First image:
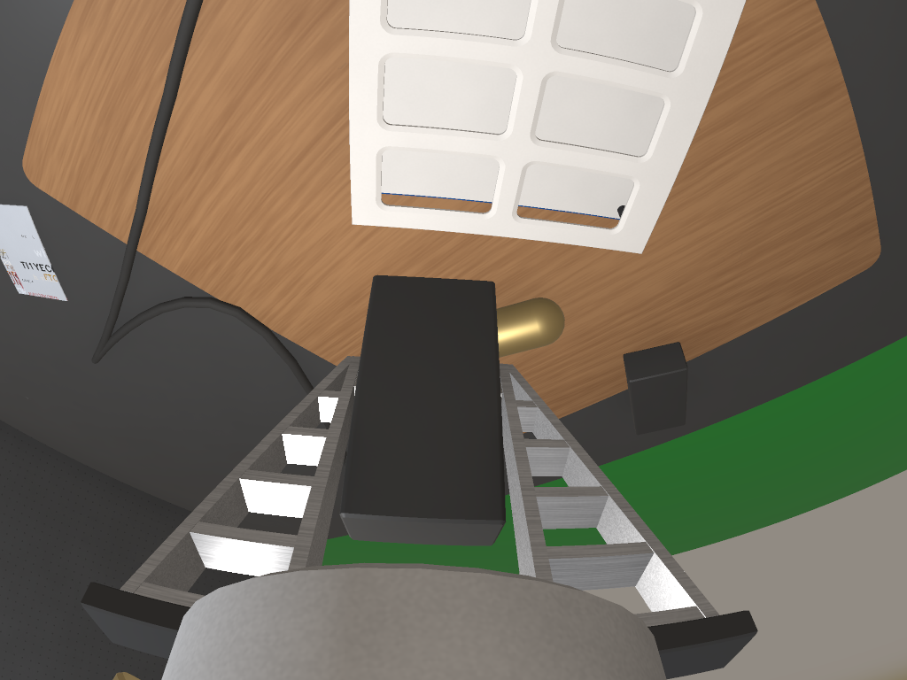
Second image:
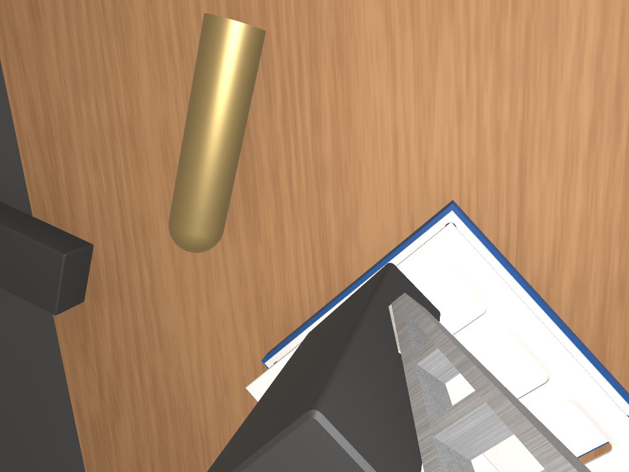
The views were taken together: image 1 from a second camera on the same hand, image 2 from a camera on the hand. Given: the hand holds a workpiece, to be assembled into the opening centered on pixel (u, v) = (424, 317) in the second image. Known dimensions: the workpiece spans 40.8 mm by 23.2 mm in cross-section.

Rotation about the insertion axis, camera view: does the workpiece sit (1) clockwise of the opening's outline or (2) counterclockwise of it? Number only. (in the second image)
2
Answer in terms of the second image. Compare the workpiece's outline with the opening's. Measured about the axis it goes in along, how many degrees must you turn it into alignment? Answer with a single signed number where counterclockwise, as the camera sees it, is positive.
-2 degrees
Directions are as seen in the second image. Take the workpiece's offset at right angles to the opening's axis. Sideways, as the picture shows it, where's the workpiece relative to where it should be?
Too far left
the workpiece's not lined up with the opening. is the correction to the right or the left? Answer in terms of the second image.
to the right
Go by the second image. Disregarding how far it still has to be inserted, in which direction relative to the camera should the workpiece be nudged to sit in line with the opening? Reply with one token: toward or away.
away
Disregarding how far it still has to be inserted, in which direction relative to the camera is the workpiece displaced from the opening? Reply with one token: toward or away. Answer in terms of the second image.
toward
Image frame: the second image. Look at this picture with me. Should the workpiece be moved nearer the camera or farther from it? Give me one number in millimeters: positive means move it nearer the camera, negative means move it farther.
-10.0 mm
